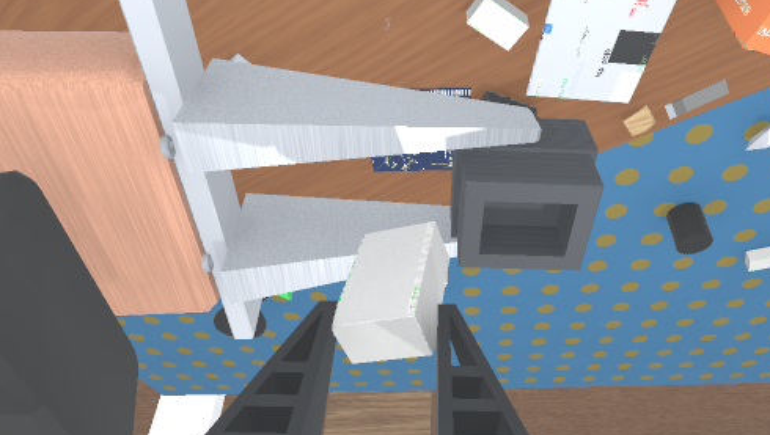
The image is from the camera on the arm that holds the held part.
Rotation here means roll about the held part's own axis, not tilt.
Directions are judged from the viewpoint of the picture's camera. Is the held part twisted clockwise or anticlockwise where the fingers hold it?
Anticlockwise
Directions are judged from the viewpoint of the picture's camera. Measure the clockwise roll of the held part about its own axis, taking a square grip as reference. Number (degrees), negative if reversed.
-19.7
